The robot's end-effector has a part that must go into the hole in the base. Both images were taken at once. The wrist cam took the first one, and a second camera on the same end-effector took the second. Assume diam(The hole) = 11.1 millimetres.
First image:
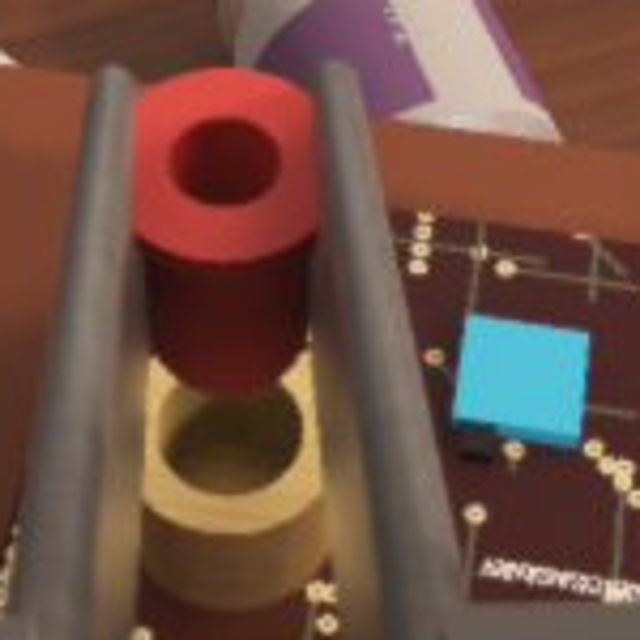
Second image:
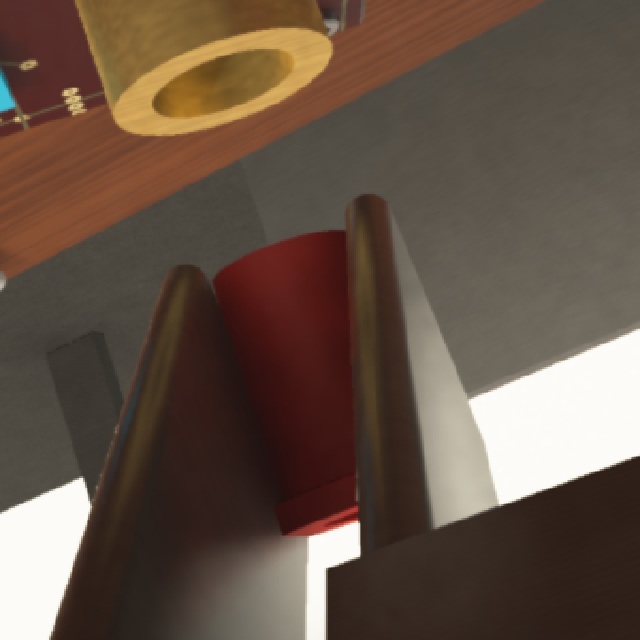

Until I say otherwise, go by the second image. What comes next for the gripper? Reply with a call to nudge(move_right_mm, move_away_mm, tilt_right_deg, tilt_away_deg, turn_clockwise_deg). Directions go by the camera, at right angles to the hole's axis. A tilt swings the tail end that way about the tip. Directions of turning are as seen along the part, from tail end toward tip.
nudge(0.1, 0.0, 0, 0, 0)
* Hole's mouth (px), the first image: x=229, y=428
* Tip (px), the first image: x=228, y=327
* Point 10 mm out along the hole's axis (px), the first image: x=227, y=358
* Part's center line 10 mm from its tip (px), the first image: x=226, y=244
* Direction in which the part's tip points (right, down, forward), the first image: [0.02, 0.60, 0.80]
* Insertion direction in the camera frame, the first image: [0.02, 0.60, 0.80]
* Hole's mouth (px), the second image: x=224, y=84
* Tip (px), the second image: x=283, y=259
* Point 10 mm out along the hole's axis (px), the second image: x=266, y=207
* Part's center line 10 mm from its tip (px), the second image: x=328, y=390
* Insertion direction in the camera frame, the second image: [-0.32, -0.91, 0.25]
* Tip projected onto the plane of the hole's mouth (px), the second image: x=222, y=85
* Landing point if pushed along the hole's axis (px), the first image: x=231, y=428
